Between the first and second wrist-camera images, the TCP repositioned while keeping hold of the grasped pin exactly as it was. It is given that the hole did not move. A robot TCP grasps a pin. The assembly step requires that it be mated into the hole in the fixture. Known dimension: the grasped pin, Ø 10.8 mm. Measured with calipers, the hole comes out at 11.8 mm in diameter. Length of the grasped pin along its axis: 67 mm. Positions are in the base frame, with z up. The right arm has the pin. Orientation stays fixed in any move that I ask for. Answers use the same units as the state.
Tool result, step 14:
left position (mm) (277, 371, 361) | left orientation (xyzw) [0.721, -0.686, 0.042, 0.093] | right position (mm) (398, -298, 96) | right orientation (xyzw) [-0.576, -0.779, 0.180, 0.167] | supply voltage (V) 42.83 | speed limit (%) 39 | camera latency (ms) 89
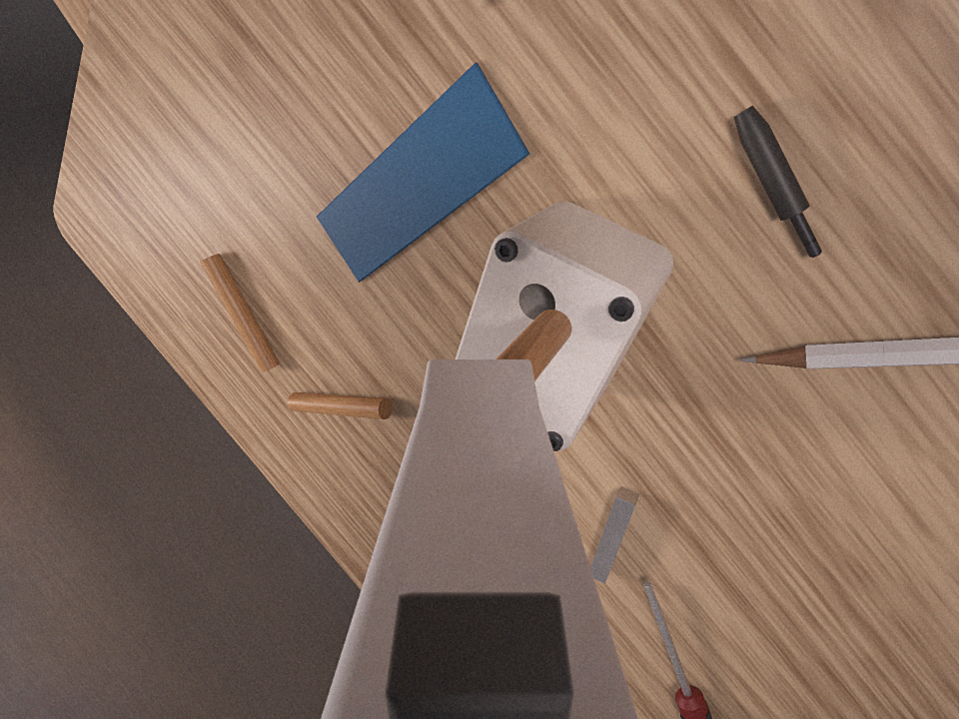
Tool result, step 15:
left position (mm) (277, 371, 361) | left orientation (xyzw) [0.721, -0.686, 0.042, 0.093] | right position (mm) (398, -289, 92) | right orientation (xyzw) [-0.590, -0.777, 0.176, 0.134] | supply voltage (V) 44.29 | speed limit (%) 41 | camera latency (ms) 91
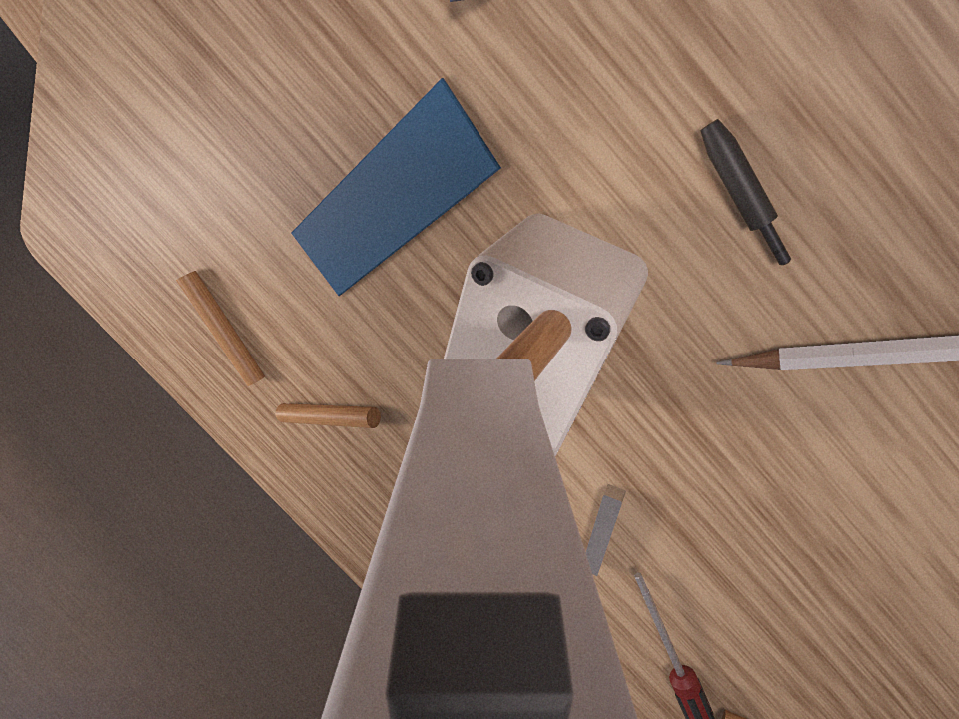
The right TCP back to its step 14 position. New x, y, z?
(398, -298, 96)
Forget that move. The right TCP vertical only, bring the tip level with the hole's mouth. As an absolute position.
(398, -289, 90)
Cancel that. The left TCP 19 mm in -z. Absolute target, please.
(277, 371, 342)
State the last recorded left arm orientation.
[0.721, -0.686, 0.042, 0.093]
